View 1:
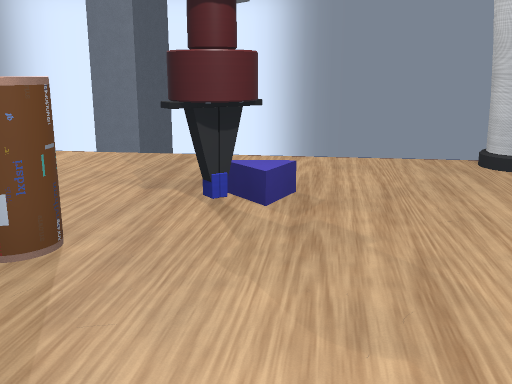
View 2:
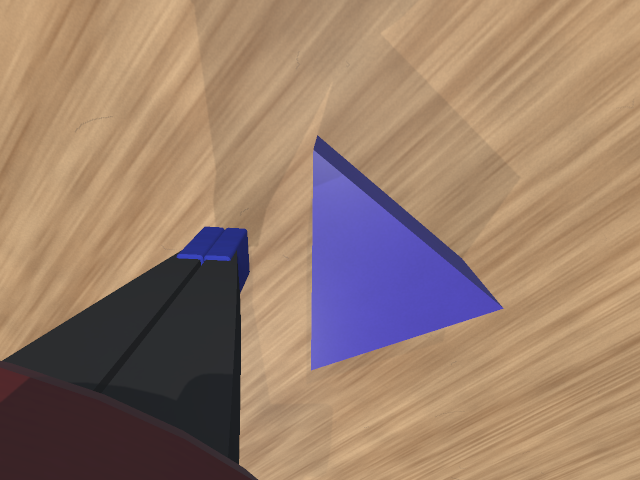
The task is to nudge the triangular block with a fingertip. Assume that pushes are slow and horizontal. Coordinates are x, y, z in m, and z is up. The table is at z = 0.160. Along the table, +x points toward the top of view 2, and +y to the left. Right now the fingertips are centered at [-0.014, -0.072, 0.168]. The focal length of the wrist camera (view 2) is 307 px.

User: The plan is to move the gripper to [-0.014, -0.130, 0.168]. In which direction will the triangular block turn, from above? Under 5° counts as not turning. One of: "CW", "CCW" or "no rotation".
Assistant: no rotation

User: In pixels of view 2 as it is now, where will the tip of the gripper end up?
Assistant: [373, 252]

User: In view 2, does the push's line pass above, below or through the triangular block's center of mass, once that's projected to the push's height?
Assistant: Through it
